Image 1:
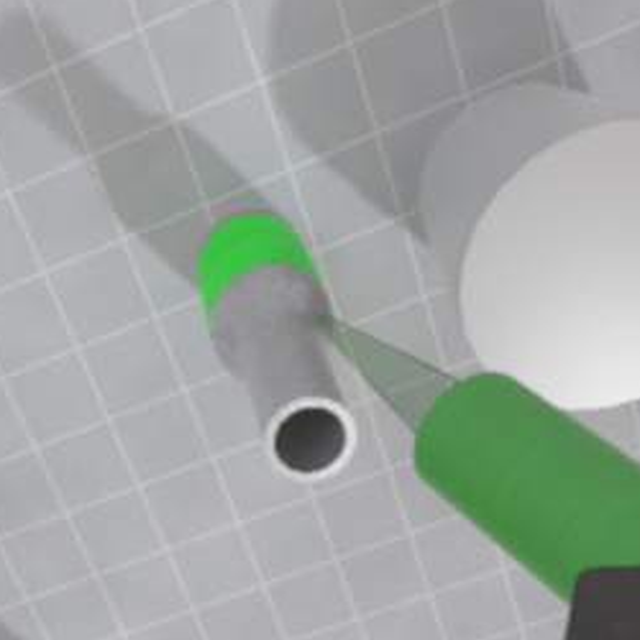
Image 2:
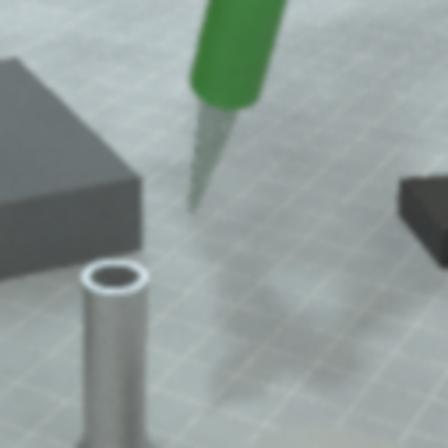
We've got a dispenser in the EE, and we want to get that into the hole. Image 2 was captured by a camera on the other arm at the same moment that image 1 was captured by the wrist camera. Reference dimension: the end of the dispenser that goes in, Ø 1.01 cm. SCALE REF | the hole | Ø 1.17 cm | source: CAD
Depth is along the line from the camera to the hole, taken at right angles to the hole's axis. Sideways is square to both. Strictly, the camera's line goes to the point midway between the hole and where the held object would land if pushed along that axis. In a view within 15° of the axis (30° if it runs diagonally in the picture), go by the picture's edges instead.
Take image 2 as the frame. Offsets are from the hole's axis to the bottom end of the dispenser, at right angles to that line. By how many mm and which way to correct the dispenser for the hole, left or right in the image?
17.4 mm left
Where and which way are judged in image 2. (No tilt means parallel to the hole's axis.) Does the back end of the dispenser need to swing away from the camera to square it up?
Yes
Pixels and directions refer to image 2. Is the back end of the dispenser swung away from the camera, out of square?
No
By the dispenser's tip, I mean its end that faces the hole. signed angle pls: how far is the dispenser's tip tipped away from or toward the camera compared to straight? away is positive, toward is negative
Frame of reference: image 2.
+19°
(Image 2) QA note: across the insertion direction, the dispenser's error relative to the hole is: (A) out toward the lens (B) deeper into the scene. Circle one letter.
B
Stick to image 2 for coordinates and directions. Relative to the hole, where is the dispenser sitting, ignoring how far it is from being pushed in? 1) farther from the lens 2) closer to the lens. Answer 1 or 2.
1
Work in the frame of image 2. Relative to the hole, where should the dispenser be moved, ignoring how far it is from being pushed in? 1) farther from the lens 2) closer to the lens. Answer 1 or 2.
2
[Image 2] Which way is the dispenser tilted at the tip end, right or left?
Left
